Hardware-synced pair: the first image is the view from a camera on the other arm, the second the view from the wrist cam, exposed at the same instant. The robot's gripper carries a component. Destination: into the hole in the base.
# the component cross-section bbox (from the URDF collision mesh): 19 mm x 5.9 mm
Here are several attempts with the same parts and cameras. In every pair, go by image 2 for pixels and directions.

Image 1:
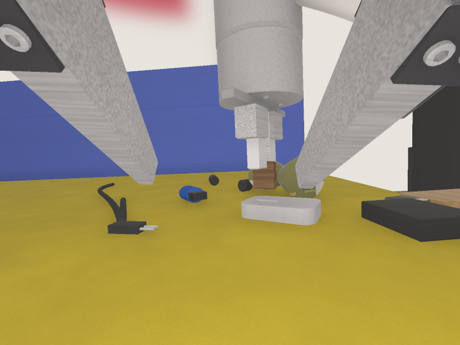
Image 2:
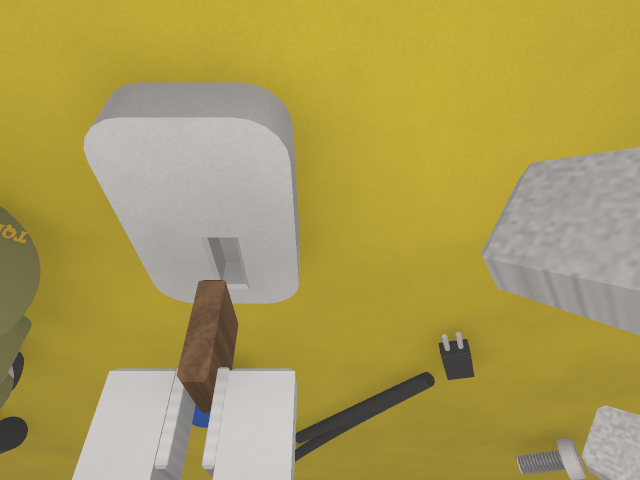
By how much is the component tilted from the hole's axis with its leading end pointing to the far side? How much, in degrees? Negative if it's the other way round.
0

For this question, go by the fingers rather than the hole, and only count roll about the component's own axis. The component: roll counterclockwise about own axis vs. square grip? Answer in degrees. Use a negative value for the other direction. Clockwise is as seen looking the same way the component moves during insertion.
0

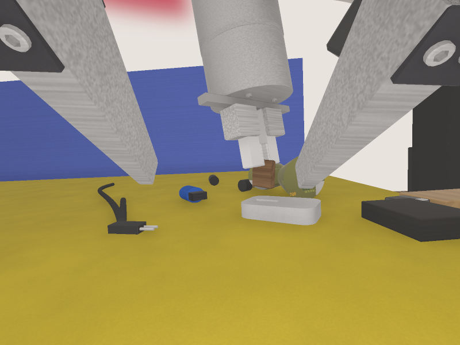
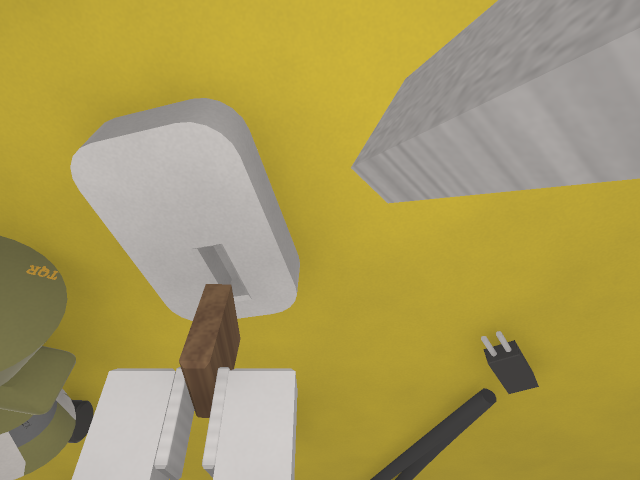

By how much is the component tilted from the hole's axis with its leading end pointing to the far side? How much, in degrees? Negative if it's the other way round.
+5

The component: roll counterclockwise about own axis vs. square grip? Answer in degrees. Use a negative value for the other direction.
0

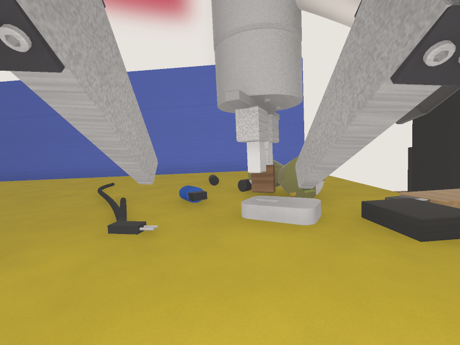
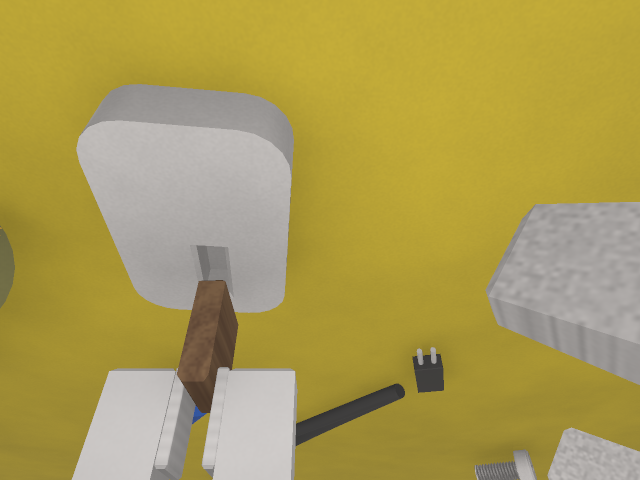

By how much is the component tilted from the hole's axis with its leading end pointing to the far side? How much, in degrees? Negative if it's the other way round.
+1

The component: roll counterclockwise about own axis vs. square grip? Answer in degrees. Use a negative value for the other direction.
0

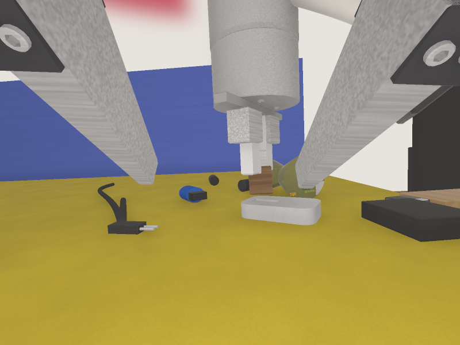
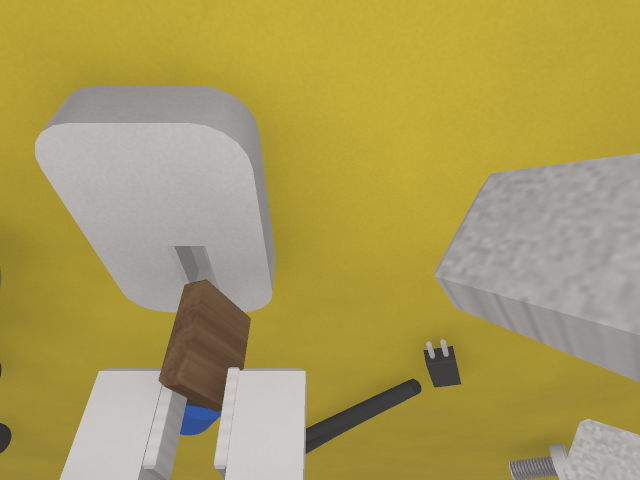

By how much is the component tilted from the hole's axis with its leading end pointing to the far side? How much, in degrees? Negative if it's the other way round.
-3

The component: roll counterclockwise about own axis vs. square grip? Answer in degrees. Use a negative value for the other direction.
+23
